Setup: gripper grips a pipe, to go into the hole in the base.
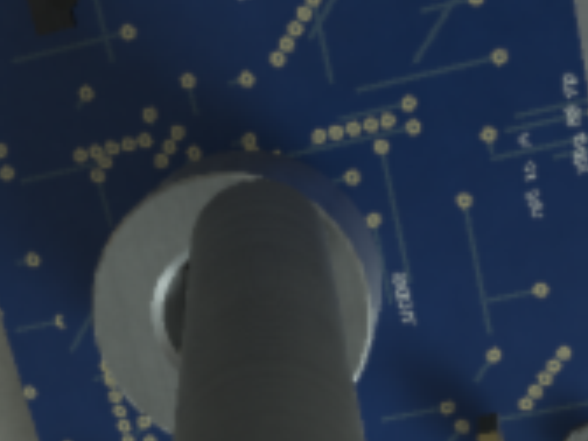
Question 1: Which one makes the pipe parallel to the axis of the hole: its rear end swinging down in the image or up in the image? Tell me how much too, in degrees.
Up, 3°
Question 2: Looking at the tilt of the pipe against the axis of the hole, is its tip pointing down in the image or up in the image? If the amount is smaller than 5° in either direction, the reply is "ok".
ok
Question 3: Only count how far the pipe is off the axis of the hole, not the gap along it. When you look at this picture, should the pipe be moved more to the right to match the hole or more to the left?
left
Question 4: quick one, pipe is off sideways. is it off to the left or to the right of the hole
to the right
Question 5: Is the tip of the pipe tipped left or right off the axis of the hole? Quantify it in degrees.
Left, 9°
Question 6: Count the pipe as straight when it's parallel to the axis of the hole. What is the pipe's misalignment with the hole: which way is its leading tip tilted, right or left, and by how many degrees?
Left, 9 degrees
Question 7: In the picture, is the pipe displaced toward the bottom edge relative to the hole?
No
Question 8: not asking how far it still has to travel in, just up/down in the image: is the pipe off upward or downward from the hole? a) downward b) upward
b
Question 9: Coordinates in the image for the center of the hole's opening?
[229, 317]
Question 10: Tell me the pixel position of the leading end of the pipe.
[259, 247]
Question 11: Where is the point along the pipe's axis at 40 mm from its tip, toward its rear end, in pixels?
[266, 403]
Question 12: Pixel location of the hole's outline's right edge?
[299, 320]
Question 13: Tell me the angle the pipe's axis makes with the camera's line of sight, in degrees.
16°
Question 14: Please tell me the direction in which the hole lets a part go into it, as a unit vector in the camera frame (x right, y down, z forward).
[0.15, -0.40, 0.90]
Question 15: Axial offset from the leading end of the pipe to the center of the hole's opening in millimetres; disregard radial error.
7.7 mm
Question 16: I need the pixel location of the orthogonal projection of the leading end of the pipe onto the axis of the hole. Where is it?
[217, 338]
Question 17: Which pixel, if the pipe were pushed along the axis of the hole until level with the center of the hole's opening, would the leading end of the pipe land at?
[270, 230]
